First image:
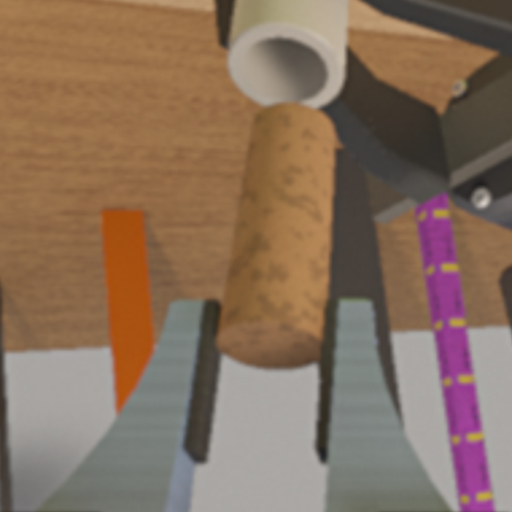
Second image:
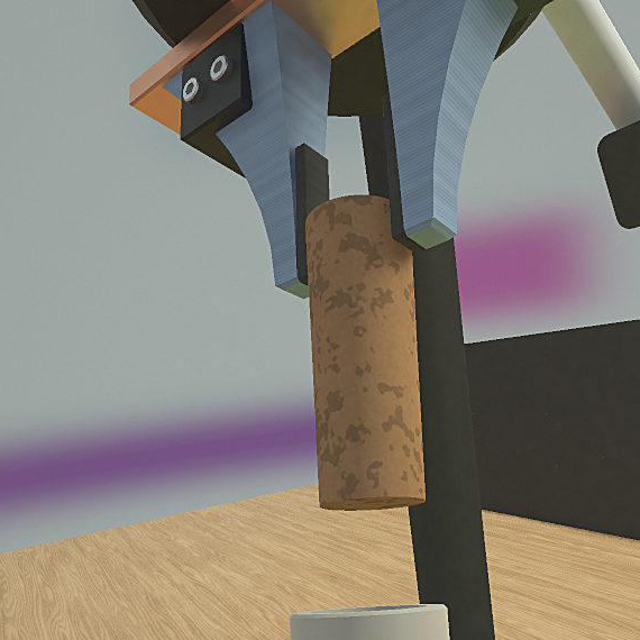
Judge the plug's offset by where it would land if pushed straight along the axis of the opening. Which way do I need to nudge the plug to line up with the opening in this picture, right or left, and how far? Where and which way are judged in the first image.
Left, 2.6 mm
